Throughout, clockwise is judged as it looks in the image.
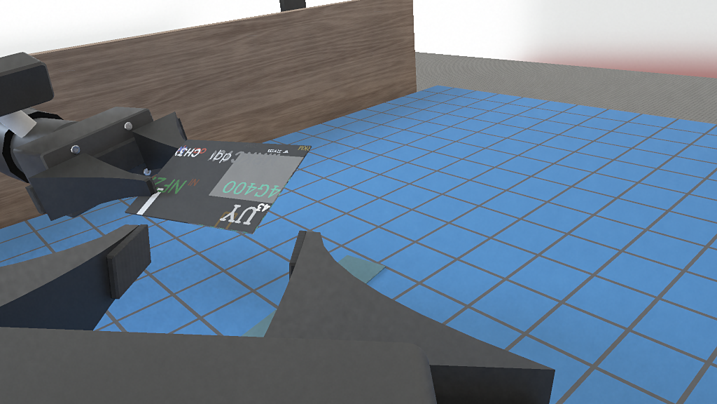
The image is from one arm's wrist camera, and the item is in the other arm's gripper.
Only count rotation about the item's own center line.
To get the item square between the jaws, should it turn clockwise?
Yes

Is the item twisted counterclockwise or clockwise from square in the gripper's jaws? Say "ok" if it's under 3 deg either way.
Counterclockwise

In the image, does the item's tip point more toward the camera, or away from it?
Toward
